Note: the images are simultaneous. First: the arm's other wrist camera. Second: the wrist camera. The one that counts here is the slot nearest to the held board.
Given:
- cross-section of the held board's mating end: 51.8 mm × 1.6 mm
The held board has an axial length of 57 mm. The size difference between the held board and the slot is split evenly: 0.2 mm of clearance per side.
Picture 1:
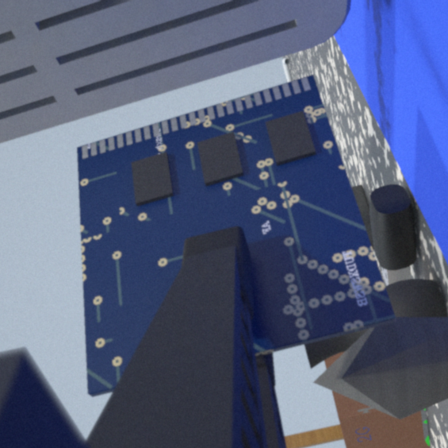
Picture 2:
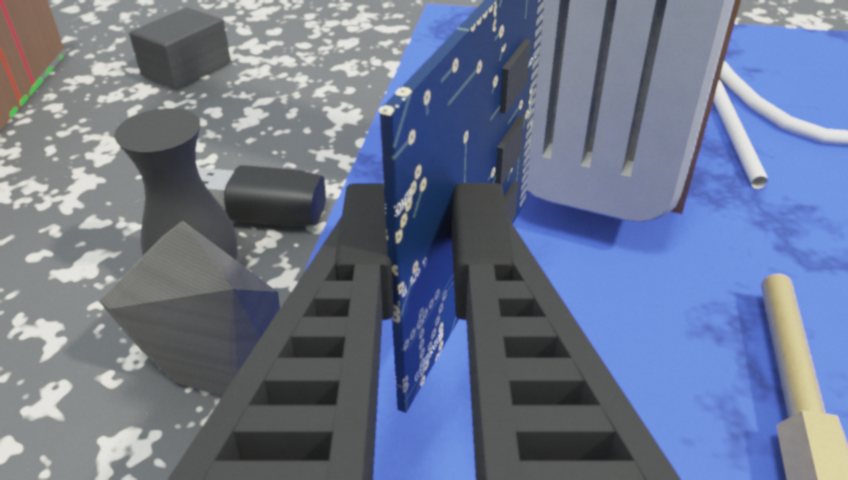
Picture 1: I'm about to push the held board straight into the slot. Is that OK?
Yes. It's lined up and straight, so push it straight in.

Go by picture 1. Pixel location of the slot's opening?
(183, 58)

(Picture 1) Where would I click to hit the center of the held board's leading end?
(192, 114)

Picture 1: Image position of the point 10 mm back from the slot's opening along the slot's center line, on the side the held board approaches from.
(188, 88)

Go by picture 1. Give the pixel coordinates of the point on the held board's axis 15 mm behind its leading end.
(202, 167)

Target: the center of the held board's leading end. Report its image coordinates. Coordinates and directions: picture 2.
(532, 87)

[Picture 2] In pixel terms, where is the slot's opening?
(559, 47)

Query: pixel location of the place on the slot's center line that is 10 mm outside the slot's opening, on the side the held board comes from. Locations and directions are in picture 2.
(544, 69)

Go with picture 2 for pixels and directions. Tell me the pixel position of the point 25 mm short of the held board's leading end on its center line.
(483, 159)

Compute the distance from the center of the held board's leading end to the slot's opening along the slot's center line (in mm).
17.9 mm

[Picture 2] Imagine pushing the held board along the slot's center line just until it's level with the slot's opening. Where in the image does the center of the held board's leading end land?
(559, 47)

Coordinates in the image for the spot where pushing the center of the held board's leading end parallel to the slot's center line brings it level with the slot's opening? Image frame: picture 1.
(183, 58)

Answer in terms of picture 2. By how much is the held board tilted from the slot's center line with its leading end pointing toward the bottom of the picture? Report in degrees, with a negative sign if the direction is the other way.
-1
